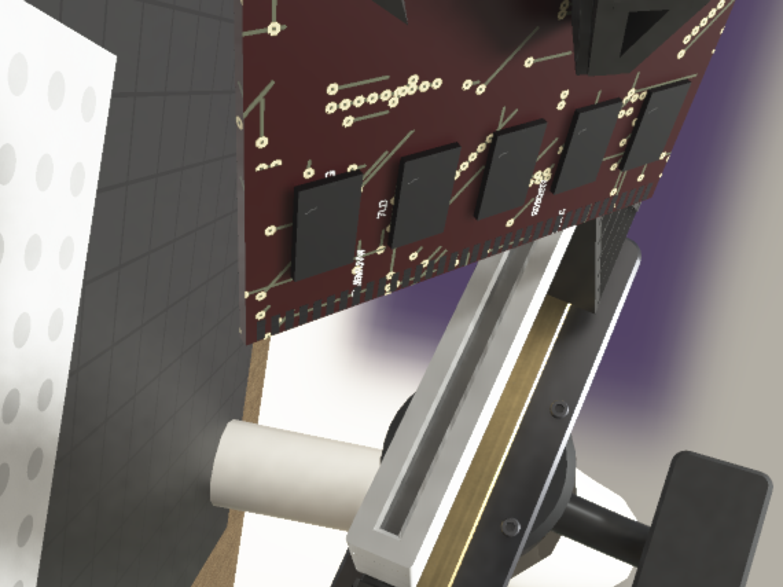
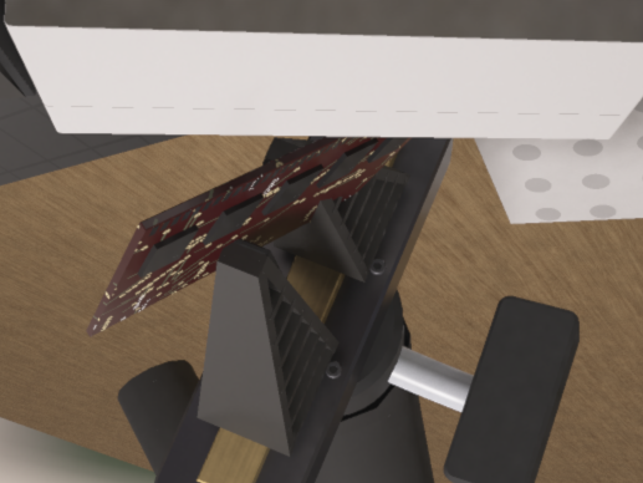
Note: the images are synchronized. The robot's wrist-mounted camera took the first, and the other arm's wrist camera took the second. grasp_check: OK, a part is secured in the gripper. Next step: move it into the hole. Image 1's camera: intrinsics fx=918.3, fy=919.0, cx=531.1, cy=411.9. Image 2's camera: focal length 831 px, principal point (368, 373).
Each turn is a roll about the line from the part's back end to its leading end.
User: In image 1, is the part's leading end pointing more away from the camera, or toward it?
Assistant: Away
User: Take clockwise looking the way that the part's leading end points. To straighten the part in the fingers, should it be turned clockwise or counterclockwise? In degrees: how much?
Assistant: 35° clockwise
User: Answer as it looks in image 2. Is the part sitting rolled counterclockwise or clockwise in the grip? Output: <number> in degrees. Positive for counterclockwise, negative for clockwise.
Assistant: -35
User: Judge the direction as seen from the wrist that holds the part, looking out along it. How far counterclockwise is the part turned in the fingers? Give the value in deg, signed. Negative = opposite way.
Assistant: 35
